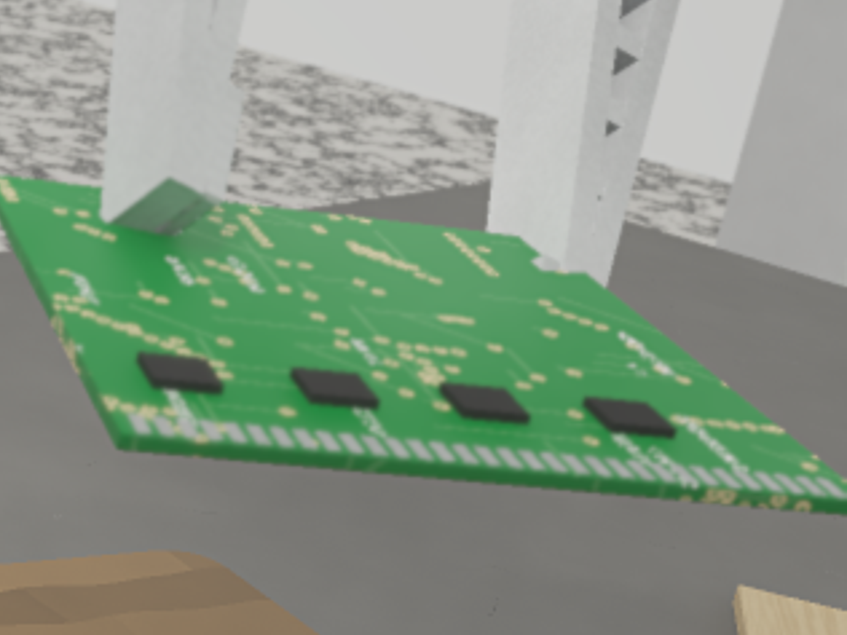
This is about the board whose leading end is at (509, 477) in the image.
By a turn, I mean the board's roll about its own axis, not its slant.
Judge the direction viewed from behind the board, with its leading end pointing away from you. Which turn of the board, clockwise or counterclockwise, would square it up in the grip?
counterclockwise

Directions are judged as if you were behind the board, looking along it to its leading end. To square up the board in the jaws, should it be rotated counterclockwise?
yes

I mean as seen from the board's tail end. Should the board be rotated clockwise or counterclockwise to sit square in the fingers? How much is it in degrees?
counterclockwise, 20°
